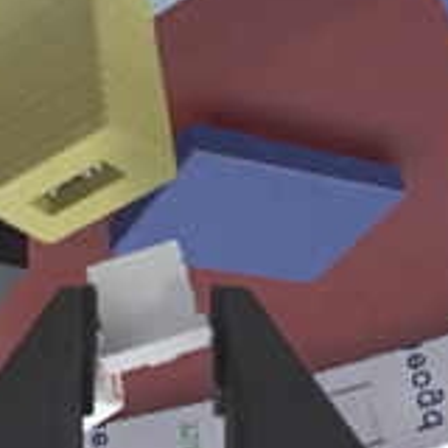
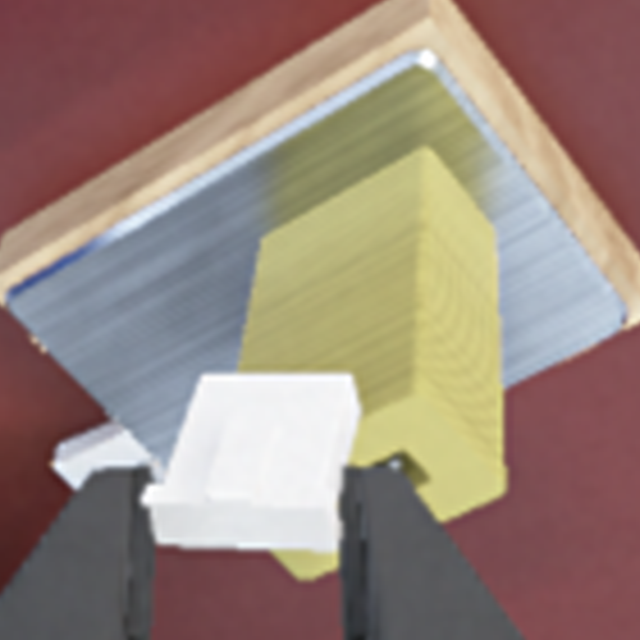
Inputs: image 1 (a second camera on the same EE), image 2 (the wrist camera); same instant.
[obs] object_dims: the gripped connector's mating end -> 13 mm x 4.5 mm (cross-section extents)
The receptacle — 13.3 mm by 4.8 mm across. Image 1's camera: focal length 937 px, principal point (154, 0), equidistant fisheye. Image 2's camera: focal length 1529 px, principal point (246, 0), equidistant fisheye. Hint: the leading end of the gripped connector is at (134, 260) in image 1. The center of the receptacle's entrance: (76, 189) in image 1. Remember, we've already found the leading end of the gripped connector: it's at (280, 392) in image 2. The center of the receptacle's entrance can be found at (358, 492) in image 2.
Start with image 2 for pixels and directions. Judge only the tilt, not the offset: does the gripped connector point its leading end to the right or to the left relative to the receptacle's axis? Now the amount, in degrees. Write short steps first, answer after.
Leading end at (280, 392)
10 mm back along its center line: (253, 480)
If it were straight, that would be at (267, 475)
The difference has a component of 13.9 px to the left
At about 12.78 px/mm, that's 13.9 / 12.78 = 1.1 mm
Its back end leans asin(1.1 / 10) = 6° that way, so its leading end points to the right
Answer: Right, 6 degrees
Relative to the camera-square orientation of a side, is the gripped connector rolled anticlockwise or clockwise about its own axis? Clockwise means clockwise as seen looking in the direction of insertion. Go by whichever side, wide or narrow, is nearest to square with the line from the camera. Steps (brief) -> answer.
Across its leading end, its midline runs from (206, 392) to (356, 392)
Square to the camera, that would run from (205, 370) to (355, 414)
So it's rolled about 24° anticlockwise
Answer: Anticlockwise
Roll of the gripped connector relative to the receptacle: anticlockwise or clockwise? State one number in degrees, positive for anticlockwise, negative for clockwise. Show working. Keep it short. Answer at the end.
Across its leading end, its midline runs from (206, 392) to (356, 392)
Matched to the receptacle, that would run from (221, 415) to (342, 367)
So it's rolled about 25° clockwise
Answer: -25
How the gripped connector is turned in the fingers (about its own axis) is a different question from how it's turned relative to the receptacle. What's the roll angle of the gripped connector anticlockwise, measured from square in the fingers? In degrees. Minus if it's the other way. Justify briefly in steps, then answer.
Across its leading end, its midline runs from (206, 392) to (356, 392)
Square in the fingers, that would run from (204, 380) to (357, 404)
So it's rolled about 13° anticlockwise
Answer: 13
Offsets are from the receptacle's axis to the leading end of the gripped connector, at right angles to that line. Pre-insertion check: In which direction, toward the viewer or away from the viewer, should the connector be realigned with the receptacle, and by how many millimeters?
Away from the viewer, 13.8 mm
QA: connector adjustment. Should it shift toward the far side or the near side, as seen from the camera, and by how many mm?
Far side, 13.8 mm
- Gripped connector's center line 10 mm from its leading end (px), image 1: (150, 319)
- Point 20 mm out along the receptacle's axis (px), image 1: (87, 327)
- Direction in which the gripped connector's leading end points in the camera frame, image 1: [-0.23, -0.61, 0.76]
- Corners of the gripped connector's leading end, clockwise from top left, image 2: (200, 373), (351, 372), (360, 411), (212, 411)
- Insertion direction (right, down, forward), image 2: [0.11, -0.44, 0.89]
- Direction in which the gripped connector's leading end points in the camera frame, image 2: [0.23, -0.50, 0.84]
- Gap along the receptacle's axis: 3.0 mm
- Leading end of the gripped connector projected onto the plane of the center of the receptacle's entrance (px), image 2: (283, 369)
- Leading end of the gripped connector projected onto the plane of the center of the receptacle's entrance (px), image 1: (131, 242)
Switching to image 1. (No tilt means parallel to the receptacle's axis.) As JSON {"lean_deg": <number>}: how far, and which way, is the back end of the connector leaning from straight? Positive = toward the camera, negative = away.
{"lean_deg": 4}
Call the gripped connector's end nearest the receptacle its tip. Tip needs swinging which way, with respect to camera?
Toward the camera.
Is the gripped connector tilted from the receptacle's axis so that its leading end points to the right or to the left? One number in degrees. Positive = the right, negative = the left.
-7
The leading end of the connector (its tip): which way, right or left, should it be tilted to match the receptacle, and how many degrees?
Right, 7°
